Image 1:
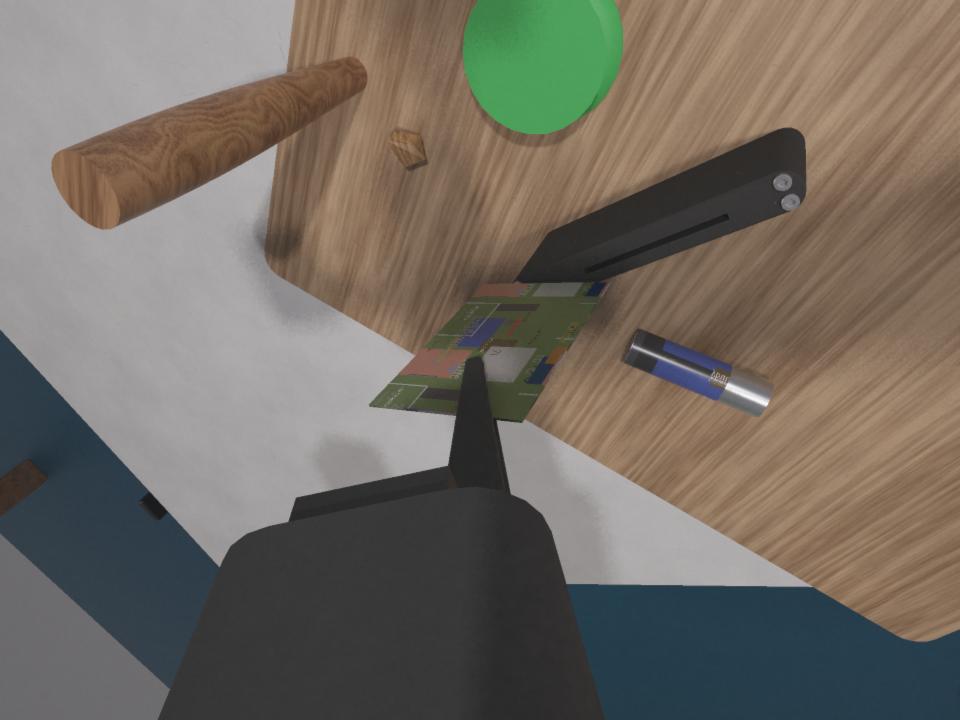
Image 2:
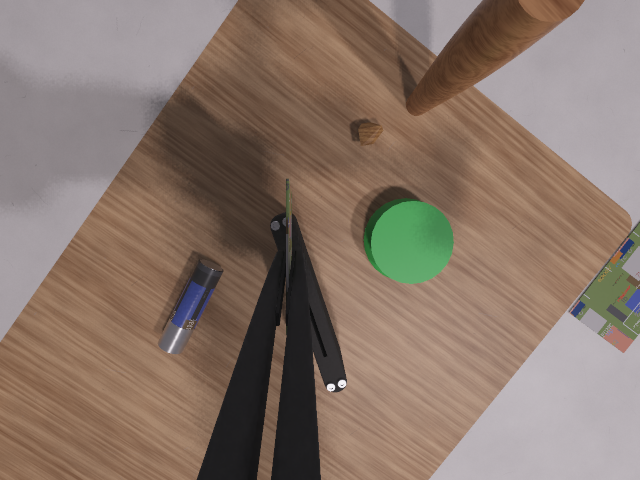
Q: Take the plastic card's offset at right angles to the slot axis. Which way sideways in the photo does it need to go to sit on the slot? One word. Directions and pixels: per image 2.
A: right

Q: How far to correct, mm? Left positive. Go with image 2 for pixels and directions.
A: -11.3 mm

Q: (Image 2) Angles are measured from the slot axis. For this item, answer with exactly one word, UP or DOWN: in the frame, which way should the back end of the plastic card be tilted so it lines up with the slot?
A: DOWN

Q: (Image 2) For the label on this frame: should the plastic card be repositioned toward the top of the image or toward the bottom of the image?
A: Bottom

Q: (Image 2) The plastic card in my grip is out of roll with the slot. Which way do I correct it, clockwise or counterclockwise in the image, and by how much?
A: Counterclockwise, by 19°.

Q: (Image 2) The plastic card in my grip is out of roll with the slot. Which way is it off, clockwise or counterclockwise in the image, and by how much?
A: Clockwise, by 19°.

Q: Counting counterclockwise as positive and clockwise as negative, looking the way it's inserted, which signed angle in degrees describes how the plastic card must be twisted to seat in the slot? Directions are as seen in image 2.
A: 19°

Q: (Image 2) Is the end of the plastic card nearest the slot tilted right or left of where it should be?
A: left

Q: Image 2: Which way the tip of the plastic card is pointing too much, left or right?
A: It points too much to the left.
